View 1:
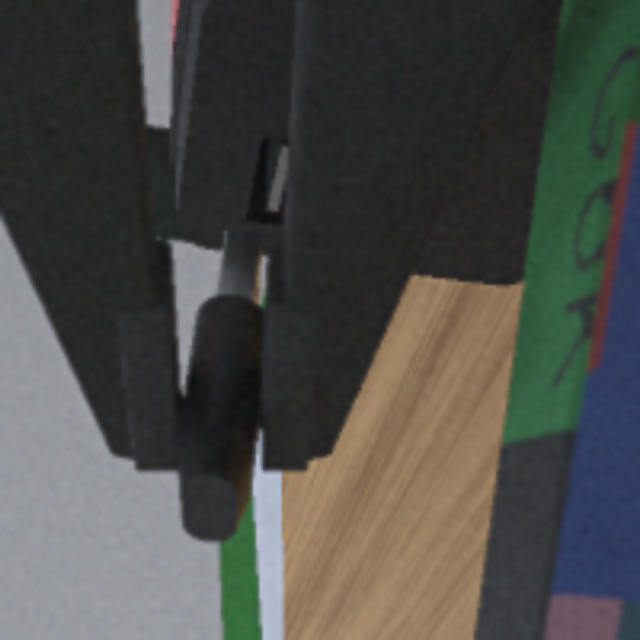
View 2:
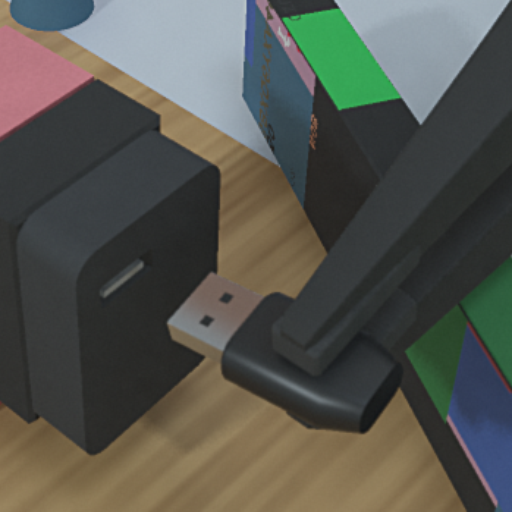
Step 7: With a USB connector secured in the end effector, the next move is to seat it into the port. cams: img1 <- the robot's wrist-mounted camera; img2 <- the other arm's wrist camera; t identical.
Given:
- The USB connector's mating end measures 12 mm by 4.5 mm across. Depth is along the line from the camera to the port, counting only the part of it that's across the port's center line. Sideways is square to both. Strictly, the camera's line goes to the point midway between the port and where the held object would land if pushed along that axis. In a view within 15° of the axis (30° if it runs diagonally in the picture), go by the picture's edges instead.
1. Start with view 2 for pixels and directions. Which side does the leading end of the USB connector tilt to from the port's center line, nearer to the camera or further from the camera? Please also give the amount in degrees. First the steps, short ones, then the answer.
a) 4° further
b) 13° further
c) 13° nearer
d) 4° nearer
If it were straight, the USB connector would be seen about 64° from end-on
It's seen about 60° from end-on
Its rear end leans 64 - 60 = 4° nearer to the camera, so its leading end points further from the camera
Final answer: a
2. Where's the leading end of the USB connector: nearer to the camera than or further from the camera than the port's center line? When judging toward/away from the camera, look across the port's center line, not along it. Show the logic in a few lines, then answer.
View 2: leading end at (191, 304), port at (126, 278)
View 1: leading end at (243, 271), port at (272, 183)
Let g be the gap along the axis, d the offset away from view 2's camera, and s the offset downward in view 2
s ≈ -2.3 mm
In view 2 it looks 11.1 mm out along the axis: 0.88 g + 0.48 d = 11.1
In view 1 it looks -3.8 mm across the axis (right is positive): 0.92 d + 0.38 s = -3.8
Solving: g = 14.3 mm, d = -3.2 mm
Final answer: Nearer
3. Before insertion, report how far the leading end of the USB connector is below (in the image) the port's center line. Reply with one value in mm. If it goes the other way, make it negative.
-2.3
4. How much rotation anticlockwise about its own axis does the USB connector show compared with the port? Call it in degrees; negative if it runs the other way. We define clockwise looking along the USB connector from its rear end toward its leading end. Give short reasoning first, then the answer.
Across its leading end, its midline runs from (168, 330) to (213, 279)
Matched to the port, that would run from (167, 326) to (213, 283)
So it's rolled about 9° anticlockwise
Final answer: 9
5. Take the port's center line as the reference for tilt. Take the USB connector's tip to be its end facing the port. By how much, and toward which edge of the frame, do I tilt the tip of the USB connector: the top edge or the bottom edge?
6° toward the top edge
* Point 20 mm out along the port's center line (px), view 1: (274, 313)
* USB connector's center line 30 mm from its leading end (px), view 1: (214, 468)
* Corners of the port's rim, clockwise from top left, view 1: (262, 137), (303, 142), (282, 226), (245, 221)
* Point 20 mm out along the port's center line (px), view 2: (216, 338)
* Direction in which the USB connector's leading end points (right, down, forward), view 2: [-0.78, -0.29, 0.56]
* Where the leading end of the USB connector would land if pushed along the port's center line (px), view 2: (126, 261)
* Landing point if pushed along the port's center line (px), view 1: (243, 179)
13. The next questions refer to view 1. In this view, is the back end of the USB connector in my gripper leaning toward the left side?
Yes
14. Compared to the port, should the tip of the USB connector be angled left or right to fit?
Left.
